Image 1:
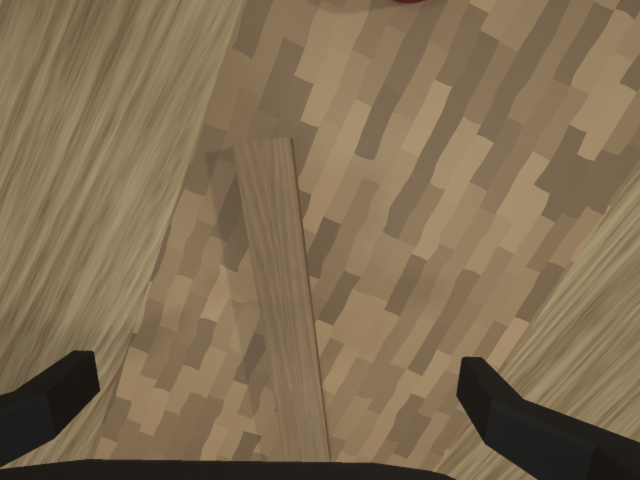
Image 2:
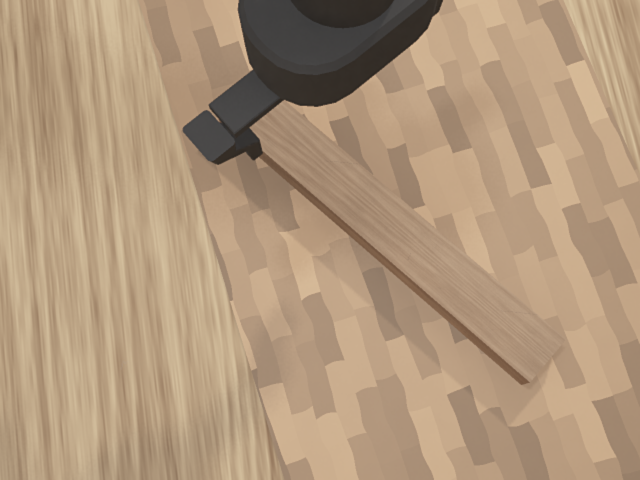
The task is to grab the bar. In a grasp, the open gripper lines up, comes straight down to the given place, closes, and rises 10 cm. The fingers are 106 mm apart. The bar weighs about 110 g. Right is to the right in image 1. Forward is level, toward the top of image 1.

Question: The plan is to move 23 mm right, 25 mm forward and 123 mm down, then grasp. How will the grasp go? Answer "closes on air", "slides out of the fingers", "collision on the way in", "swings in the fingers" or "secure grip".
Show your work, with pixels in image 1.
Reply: Open fingertips: (253, 215) and (417, 219)
Their height above the table: 9 mm
Way in: a finger hits the bar at (248, 230).
Answer: collision on the way in

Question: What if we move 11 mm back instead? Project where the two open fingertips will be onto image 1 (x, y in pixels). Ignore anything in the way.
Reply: (103, 404) and (454, 410)

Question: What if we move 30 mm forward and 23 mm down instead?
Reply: (128, 251) and (439, 258)

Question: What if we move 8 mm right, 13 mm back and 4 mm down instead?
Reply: (139, 398) and (474, 403)

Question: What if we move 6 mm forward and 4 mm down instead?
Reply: (103, 346) and (455, 352)

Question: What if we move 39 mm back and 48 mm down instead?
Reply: (180, 378) and (406, 381)

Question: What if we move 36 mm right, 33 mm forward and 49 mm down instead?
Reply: (249, 225) and (503, 231)

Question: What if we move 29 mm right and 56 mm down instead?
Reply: (242, 293) and (470, 297)
